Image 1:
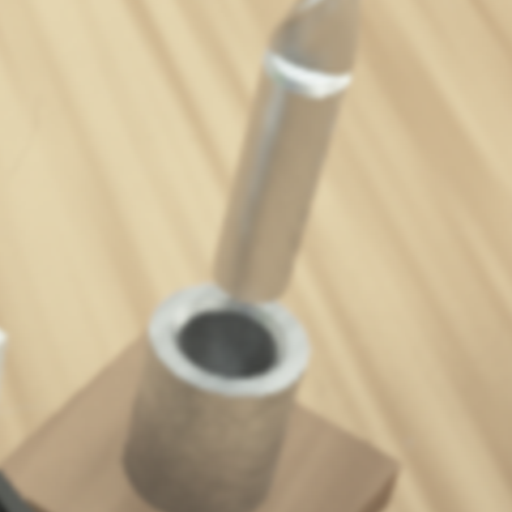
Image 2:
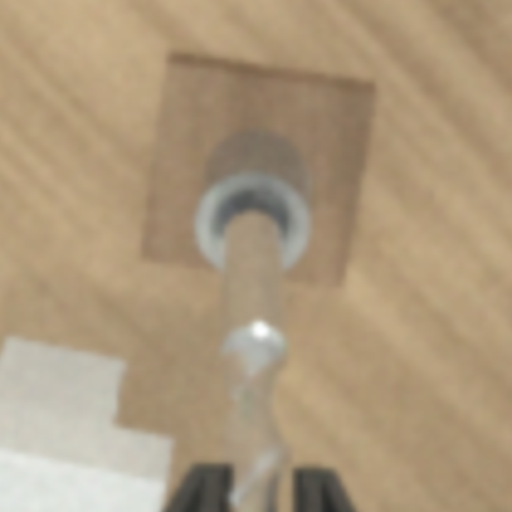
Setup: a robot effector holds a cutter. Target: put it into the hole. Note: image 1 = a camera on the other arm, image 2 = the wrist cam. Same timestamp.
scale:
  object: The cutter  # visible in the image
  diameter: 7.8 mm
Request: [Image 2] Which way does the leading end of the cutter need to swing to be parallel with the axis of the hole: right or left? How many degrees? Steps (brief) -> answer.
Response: Leading end at (252, 235)
50 mm back along its center line: (258, 454)
If it were straight, that would be at (239, 412)
The difference has a component of 21.9 px right
At about 9.46 px/mm, that's 21.9 / 9.46 = 2.3 mm
Its rear end leans asin(2.3 / 50) = 3° that way, so its leading end points left
Final answer: 3° right

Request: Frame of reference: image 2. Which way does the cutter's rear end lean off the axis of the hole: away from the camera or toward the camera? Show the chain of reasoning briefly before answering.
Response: If it were straight, the cutter would be seen about 22° from end-on
It's seen about 28° from end-on
Its rear end leans 28 - 22 = 6° away from the camera, so its leading end points toward the camera
Final answer: away
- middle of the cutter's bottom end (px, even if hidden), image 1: (249, 279)
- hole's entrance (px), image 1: (229, 338)
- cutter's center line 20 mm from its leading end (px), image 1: (286, 139)
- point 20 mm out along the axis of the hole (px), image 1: (266, 189)
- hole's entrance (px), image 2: (252, 226)
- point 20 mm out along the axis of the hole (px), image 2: (248, 284)
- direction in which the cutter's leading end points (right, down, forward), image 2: [-0.06, -0.50, 0.86]
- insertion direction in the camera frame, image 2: [-0.02, -0.41, 0.91]
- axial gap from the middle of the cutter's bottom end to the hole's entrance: 7.1 mm
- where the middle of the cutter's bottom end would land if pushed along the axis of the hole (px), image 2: (253, 216)
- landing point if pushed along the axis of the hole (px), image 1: (236, 329)
